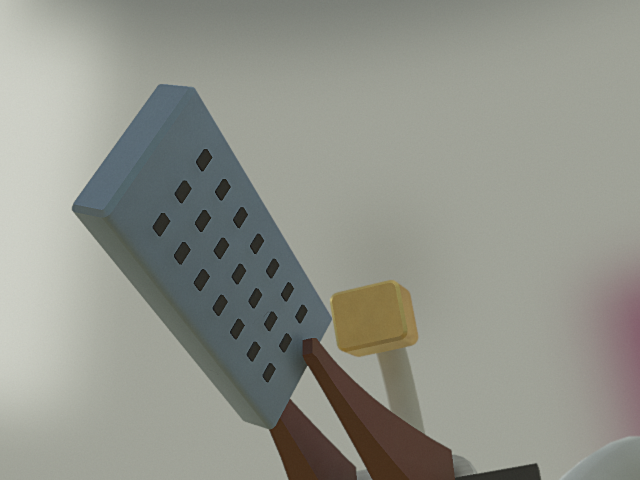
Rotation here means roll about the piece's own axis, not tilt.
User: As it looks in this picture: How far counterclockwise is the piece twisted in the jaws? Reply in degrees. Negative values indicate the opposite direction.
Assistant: -29
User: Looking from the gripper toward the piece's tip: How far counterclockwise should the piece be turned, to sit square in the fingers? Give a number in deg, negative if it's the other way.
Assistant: -29
